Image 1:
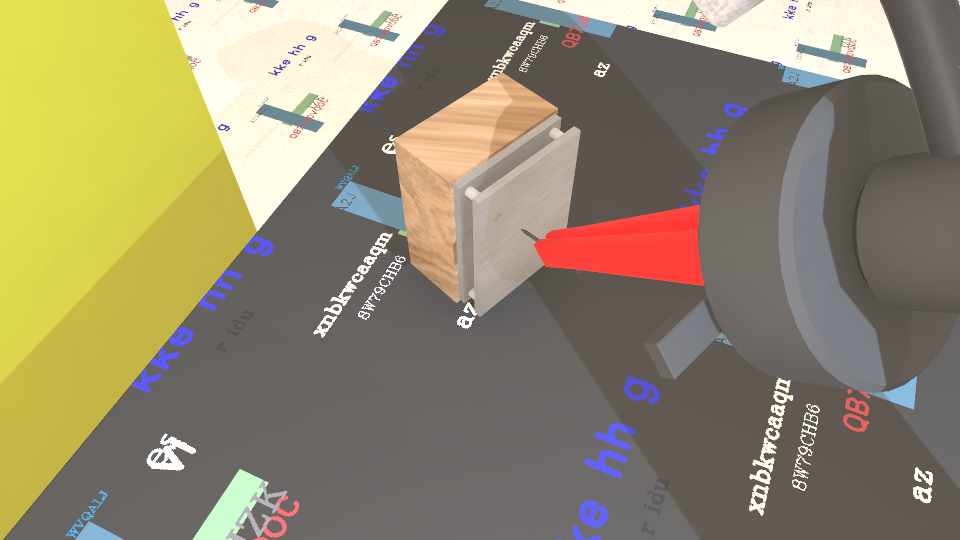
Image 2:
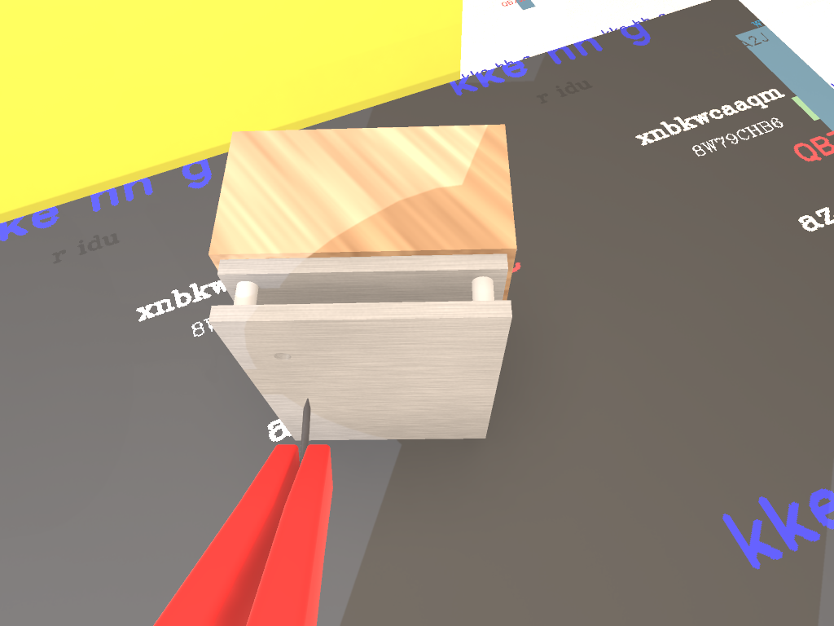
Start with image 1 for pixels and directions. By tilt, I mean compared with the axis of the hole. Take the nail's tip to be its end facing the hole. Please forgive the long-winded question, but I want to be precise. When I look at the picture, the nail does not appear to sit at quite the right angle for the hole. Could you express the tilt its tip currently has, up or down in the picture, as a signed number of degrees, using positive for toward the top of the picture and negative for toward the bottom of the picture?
-3°
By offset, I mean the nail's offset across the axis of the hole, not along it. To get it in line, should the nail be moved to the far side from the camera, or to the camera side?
To the camera side, 7.7 mm.
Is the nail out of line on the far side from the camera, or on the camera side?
On the far side from the camera, 7.7 mm.
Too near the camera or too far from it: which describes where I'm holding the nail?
Too far from it.
